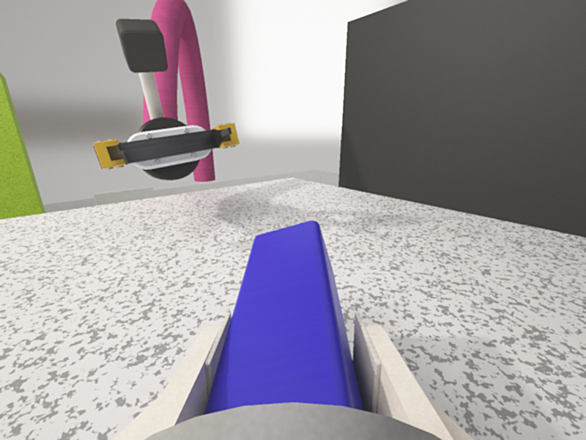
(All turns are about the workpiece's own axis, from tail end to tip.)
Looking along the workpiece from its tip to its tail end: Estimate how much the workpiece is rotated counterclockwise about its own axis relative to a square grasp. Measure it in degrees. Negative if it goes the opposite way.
-17.2
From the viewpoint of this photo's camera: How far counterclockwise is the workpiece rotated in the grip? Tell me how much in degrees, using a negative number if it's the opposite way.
17.2
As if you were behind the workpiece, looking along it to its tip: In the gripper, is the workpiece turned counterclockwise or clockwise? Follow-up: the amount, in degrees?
Counterclockwise, 17.2 deg
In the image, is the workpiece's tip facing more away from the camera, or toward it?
Away
